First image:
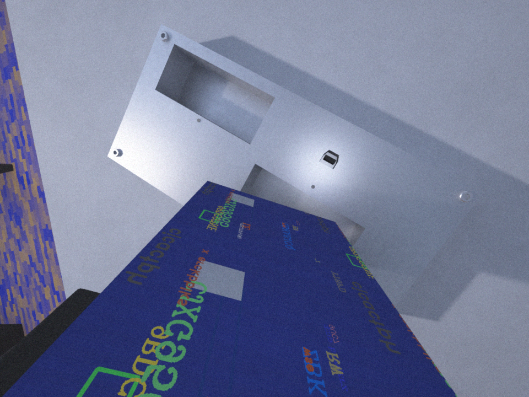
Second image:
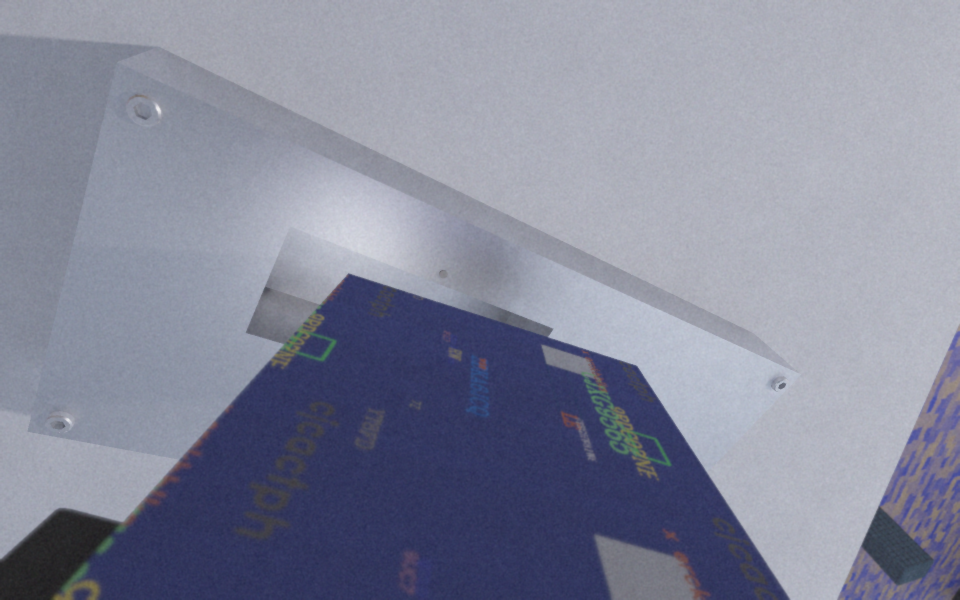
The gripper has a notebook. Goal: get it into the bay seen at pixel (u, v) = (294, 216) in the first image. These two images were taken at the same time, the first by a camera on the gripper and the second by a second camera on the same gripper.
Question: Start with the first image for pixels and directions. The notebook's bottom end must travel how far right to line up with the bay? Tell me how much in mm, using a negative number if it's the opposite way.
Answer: 12.7

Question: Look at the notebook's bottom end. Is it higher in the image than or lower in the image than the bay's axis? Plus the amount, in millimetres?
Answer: lower, 0.7 mm

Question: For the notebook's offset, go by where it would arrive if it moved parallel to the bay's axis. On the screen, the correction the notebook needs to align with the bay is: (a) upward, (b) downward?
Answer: (a) upward

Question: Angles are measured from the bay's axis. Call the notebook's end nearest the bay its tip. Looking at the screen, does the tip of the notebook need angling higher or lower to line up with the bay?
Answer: Lower

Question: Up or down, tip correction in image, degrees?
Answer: Down 13°

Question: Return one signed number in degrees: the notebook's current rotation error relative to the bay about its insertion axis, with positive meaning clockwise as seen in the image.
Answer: -10

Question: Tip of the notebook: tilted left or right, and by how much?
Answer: Left by 12°

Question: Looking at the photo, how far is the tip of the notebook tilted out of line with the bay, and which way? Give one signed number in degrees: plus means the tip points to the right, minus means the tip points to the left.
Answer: -12°
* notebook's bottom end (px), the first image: (265, 223)
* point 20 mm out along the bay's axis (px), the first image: (291, 223)
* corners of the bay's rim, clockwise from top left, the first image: (255, 163), (365, 228), (335, 271), (232, 206)
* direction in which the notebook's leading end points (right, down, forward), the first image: [0.00, -0.32, 0.95]
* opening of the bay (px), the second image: (410, 330)
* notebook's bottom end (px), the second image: (479, 369)
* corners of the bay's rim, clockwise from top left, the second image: (290, 226), (553, 328), (499, 407), (245, 332)
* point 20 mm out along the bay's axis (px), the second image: (420, 384)
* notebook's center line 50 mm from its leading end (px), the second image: (477, 545)
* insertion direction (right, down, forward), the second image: [-0.21, -0.52, 0.83]
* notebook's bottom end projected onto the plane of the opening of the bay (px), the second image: (462, 321)
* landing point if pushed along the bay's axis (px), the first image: (272, 217)
